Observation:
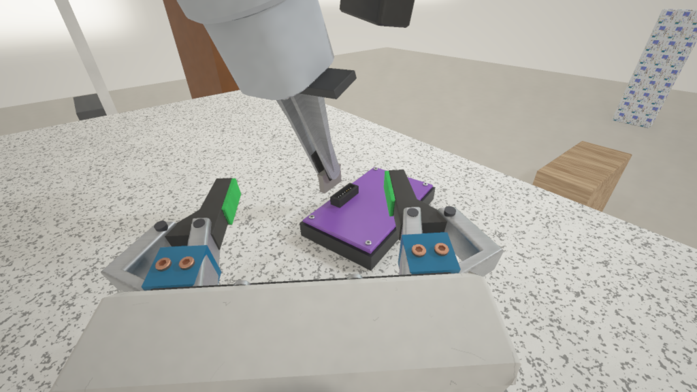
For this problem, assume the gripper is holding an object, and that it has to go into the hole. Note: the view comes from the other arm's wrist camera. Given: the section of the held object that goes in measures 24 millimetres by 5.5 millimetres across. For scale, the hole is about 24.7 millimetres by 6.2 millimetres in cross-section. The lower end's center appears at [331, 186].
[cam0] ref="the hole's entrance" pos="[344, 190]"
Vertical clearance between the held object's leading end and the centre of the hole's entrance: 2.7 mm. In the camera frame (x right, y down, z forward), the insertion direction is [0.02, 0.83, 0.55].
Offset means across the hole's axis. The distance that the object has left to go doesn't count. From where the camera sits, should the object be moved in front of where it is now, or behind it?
in front
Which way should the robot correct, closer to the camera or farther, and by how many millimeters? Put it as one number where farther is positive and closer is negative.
-3.7 mm
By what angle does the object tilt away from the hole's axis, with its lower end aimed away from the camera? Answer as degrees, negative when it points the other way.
0.0
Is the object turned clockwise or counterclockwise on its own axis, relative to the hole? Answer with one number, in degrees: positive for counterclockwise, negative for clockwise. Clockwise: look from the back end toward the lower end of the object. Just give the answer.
0.0
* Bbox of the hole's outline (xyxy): [333, 183, 355, 198]
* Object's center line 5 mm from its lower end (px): [330, 181]
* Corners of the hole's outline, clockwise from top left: [333, 196], [350, 183], [355, 185], [339, 198]
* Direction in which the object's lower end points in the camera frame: [0.06, 0.83, 0.55]
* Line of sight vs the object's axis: 58.5 degrees
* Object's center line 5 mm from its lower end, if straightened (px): [330, 181]
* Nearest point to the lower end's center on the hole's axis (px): [344, 188]
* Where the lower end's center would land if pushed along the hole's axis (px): [331, 189]
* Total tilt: 2.1 degrees
